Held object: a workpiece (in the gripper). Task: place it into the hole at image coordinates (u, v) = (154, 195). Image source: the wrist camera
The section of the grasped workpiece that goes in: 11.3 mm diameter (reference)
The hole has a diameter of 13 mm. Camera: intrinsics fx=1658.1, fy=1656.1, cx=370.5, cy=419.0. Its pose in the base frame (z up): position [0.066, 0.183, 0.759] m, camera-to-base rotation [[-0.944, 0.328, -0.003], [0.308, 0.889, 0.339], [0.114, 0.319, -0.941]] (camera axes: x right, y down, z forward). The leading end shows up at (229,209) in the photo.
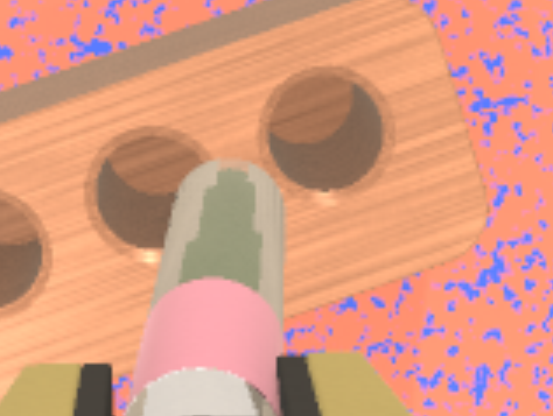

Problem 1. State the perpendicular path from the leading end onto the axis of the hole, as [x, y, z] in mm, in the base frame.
[7.9, -1.1, 0.0]
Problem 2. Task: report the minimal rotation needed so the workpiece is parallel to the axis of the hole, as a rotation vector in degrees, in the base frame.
[3, -5, 0]
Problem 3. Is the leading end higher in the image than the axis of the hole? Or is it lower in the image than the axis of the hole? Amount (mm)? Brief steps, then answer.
Leading end at (229,209), hole at (154,195)
Gap along the axis ≈ 15.6 mm
Pushed straight in, it lands at (225,181)
Its miss has a component of 12.4 px toward the top of the picture
Scale that way ≈ 8.93 px/mm
Offset = 12.4 / 8.93 = 1.4 mm
Final answer: Higher, 1.4 mm
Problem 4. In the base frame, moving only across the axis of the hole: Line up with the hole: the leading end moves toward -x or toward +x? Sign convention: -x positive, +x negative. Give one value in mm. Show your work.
Move to the right ≈ -7.9 mm, along [-0.95, 0.31, 0.00]
Move toward the bottom of the picture ≈ 1.4 mm, along [0.31, 0.95, 0.00]
x: -7.9 × -0.95 + 1.4 × 0.31 = 7.9 mm
Final answer: -7.9
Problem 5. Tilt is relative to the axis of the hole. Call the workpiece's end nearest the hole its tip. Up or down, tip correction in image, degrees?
Down 5°
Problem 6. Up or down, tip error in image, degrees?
Up 5°
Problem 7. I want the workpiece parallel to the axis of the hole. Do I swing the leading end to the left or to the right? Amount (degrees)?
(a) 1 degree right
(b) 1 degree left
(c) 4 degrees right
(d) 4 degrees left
d
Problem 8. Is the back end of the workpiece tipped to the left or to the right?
left
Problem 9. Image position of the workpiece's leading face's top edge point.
(228,161)
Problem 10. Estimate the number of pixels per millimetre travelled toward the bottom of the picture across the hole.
8.9
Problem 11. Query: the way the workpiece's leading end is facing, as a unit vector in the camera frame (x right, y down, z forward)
[-0.04, -0.40, 0.92]
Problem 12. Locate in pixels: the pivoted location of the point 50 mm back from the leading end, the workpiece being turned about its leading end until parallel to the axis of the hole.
(252,344)
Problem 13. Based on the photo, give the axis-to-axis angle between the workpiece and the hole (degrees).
6 degrees
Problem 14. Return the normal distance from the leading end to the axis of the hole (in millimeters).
8.0 mm
